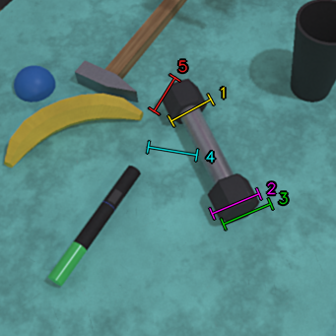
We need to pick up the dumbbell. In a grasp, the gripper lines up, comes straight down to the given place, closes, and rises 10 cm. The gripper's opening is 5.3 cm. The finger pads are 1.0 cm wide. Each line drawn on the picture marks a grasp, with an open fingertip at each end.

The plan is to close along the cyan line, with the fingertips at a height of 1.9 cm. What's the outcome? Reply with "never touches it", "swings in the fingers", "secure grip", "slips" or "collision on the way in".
collision on the way in
